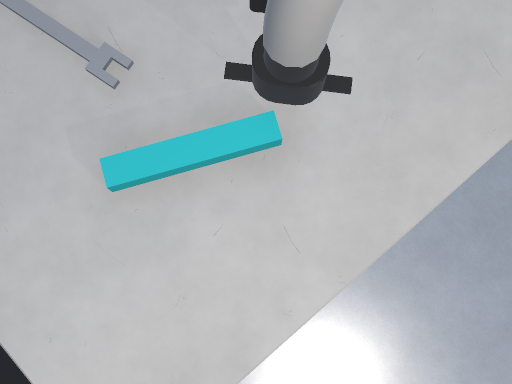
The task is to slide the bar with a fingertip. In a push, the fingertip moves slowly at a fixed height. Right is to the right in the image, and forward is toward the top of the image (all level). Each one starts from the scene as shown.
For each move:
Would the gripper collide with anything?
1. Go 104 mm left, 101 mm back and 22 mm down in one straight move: Yes
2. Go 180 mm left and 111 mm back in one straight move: Yes
